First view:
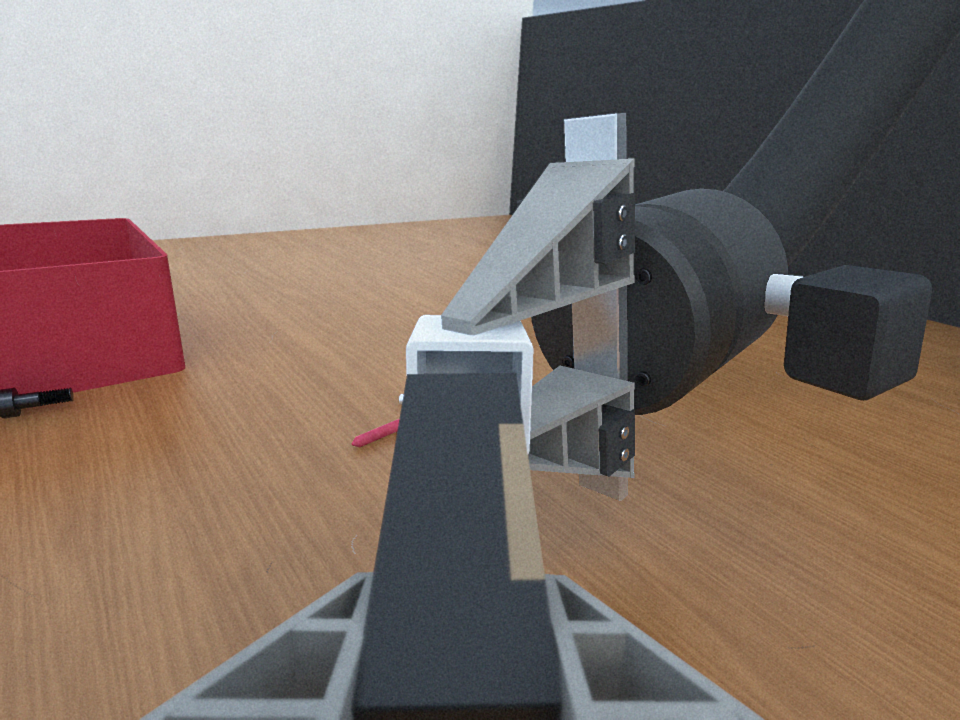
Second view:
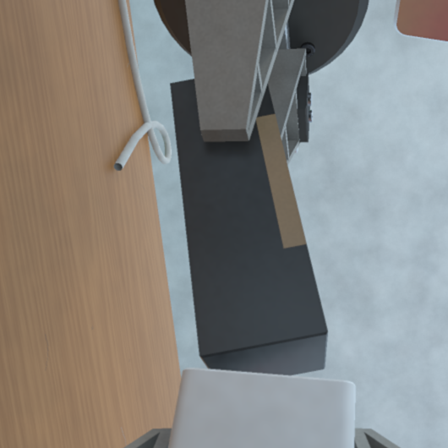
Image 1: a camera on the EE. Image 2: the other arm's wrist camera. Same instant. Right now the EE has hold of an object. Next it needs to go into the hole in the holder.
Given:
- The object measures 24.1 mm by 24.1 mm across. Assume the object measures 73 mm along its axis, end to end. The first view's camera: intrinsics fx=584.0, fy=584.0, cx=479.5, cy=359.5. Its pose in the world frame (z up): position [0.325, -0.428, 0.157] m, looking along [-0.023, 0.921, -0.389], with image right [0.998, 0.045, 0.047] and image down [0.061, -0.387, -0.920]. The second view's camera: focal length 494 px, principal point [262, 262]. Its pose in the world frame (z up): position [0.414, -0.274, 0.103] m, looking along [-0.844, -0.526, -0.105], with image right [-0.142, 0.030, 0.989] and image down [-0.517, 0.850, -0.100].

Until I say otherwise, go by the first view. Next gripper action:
Swing the object's tail end 16° to the near side, pivoting on its tip. Shift the object 1.5 mm right and 1.8 mm to the near side. Then push it straight in.

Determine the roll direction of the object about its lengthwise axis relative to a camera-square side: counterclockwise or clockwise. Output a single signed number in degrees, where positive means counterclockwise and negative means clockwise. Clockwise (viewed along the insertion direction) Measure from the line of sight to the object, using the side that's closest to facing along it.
+1

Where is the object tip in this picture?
[462, 416]

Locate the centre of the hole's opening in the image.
[469, 401]

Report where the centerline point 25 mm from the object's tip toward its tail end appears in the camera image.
[461, 492]

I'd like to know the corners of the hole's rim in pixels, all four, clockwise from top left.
[417, 350], [522, 351], [519, 449], [418, 448]

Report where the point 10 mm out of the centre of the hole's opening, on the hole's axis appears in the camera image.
[469, 415]

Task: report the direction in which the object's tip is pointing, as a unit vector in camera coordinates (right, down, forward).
[-0.02, -0.50, 0.86]

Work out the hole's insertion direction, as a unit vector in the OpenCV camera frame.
[-0.02, -0.25, 0.97]

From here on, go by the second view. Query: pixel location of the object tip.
[269, 364]

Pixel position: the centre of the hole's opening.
[273, 393]

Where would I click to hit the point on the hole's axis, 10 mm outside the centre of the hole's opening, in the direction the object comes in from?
[278, 344]

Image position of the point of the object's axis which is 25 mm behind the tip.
[250, 258]

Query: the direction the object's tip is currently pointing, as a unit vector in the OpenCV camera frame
[0.16, 0.87, -0.47]

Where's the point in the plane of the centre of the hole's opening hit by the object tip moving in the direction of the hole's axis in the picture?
[265, 394]

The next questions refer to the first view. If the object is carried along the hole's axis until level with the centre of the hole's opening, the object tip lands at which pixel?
[462, 408]
